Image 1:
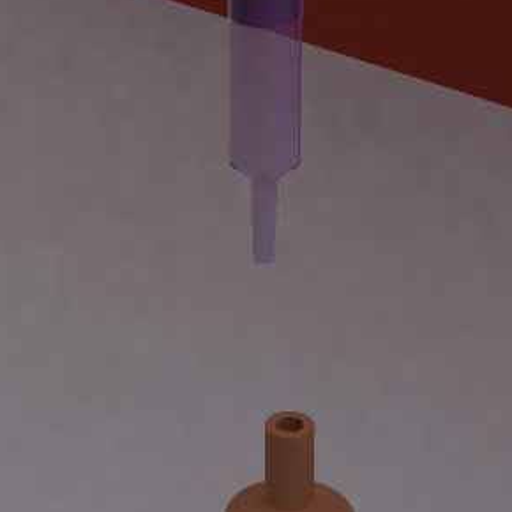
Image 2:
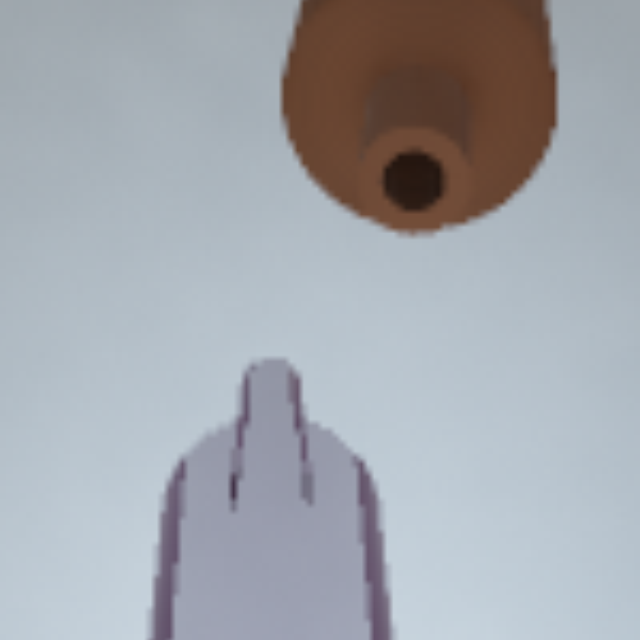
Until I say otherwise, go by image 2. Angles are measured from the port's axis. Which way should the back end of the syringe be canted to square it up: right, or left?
It should be canted left.
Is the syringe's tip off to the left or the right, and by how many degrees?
The left, 4.4°
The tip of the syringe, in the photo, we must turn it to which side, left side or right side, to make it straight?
right
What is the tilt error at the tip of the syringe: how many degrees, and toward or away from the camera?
2.6° away from the camera
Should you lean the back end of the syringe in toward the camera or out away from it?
away
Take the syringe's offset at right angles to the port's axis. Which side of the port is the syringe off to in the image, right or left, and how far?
Left, 7 mm
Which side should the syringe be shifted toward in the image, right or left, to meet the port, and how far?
Right, 7 mm
